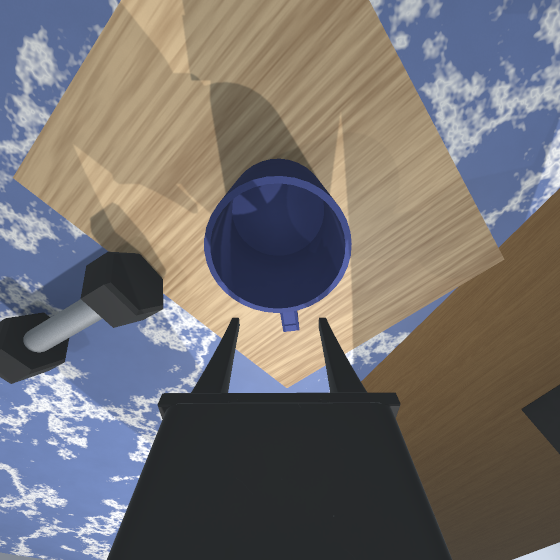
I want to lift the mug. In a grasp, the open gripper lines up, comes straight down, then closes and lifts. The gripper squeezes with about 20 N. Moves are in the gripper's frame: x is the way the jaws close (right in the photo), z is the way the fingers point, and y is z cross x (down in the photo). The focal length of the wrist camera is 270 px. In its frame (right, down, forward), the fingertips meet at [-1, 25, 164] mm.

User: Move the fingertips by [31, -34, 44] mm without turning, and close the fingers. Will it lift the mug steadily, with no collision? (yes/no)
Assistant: yes

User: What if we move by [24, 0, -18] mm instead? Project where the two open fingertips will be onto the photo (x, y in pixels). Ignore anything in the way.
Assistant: [280, 342] and [367, 342]

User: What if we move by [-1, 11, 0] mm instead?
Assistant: [238, 335] and [315, 334]

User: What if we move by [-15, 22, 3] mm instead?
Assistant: [220, 345] and [293, 345]

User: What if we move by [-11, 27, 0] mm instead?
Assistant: [225, 354] and [299, 353]

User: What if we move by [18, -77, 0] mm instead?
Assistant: [265, 189] and [368, 189]

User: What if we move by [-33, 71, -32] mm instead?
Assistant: [188, 443] and [264, 443]

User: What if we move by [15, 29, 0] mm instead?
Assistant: [265, 357] and [337, 356]

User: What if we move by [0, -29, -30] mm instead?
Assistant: [226, 311] and [331, 311]
